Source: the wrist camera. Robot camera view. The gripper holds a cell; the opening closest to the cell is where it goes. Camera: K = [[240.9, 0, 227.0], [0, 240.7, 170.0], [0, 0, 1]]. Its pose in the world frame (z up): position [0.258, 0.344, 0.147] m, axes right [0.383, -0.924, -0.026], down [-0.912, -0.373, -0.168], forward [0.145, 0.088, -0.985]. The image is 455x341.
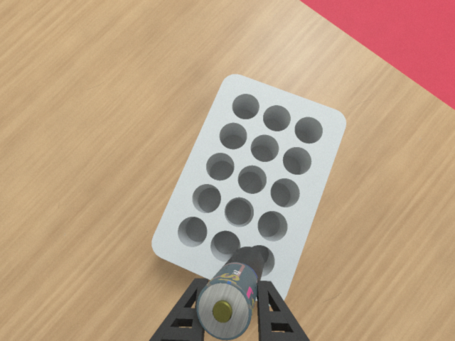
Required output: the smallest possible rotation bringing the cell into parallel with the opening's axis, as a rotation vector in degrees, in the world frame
[9, 6, 0]
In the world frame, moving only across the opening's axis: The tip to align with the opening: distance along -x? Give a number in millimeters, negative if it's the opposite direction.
-1.3
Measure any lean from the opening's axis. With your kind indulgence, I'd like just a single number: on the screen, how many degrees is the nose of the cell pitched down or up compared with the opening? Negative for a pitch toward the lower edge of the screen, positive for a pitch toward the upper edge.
+2°
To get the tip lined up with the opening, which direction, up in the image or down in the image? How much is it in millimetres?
Down, 1.1 mm
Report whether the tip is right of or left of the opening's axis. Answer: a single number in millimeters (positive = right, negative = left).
-6.1
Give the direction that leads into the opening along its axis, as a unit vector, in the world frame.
[0.00, 0.00, -1.00]
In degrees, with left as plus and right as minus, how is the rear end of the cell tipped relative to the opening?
+11°
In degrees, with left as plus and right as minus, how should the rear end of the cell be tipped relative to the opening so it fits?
-11°
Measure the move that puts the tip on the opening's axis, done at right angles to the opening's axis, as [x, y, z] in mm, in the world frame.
[1.3, -6.1, 0.0]
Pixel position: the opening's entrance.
(259, 260)
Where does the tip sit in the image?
(248, 262)
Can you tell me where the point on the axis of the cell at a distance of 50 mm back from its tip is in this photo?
(223, 310)
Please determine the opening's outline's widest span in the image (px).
32 px
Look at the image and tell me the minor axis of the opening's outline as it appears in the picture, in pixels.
30 px
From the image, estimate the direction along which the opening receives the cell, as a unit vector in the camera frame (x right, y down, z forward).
[0.03, 0.17, 0.99]
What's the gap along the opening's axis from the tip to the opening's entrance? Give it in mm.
Can't tell exactly when looking along the axis: probably 8 to 21 mm. A look from the side would settle it.
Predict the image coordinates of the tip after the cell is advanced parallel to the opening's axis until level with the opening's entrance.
(246, 258)
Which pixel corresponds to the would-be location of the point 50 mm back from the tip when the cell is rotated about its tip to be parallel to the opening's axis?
(259, 304)
